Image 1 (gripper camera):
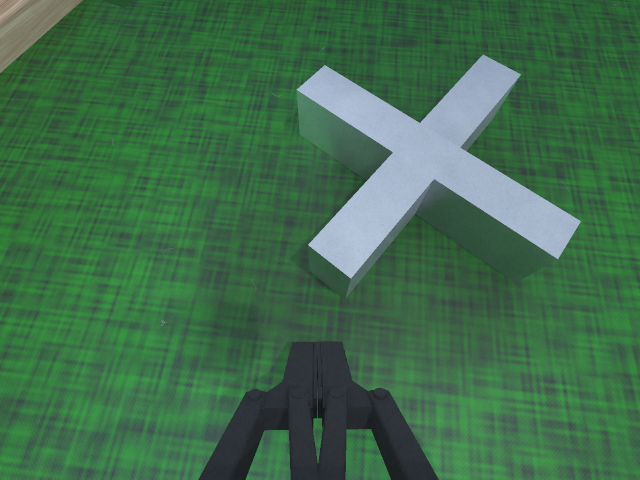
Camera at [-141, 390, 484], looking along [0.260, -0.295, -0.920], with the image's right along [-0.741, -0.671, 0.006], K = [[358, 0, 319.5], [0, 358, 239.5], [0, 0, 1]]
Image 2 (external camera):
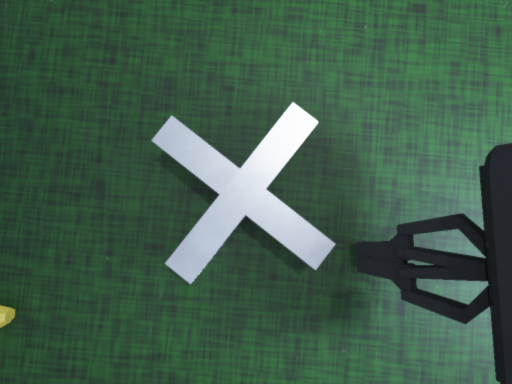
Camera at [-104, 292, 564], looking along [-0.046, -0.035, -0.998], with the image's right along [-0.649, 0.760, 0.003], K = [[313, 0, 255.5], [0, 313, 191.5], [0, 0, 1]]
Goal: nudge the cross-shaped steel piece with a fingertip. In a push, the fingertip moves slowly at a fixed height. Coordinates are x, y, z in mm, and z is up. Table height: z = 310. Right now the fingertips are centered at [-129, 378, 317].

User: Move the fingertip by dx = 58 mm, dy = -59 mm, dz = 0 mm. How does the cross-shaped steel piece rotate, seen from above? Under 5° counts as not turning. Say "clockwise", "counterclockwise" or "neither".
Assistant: clockwise

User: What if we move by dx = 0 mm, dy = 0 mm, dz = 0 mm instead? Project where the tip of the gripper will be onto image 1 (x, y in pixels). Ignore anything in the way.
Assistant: [317, 350]

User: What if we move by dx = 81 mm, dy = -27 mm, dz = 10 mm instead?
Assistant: [233, 194]

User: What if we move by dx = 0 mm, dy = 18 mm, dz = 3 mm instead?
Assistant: [289, 381]
